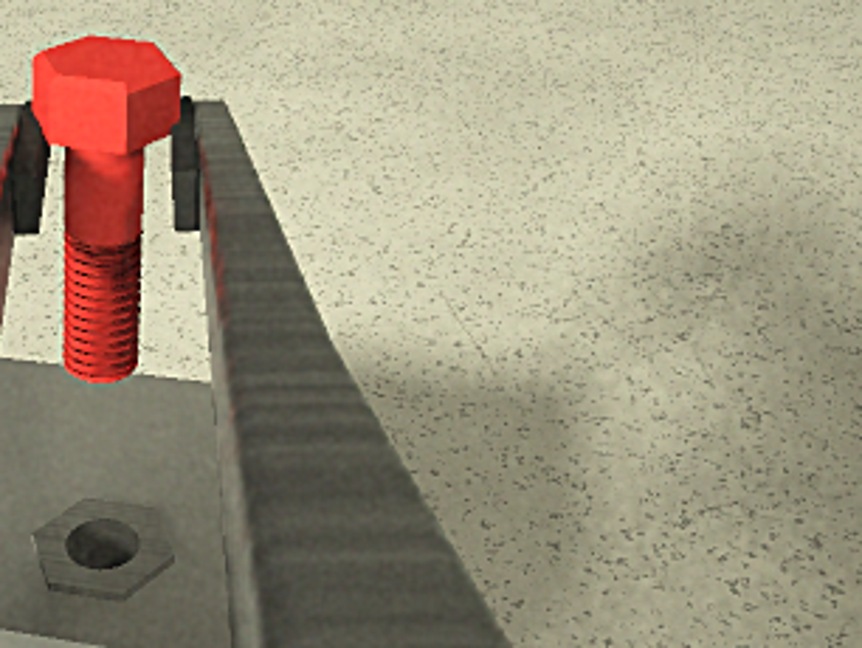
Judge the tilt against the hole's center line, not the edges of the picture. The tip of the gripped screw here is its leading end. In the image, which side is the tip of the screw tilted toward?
Left

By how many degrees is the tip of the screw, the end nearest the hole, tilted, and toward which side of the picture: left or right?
3° to the left

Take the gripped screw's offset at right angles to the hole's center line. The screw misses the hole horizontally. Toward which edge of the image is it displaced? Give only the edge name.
right

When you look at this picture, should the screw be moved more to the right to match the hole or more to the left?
left

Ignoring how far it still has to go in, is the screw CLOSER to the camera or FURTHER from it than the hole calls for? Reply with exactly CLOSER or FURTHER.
CLOSER

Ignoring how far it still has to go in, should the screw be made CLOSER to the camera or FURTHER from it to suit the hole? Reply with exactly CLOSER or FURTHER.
FURTHER

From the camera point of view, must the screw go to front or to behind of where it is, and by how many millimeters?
To behind, 3.0 mm
